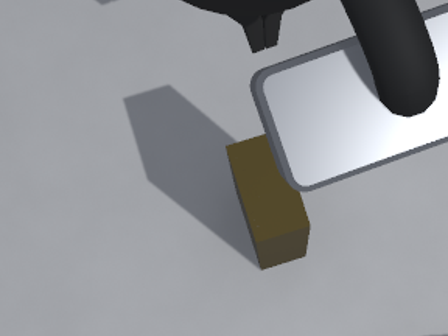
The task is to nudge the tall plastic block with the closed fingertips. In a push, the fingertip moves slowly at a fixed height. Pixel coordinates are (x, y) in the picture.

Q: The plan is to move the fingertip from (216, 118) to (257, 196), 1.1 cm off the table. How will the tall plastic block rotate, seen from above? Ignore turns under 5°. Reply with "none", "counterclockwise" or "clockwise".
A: none
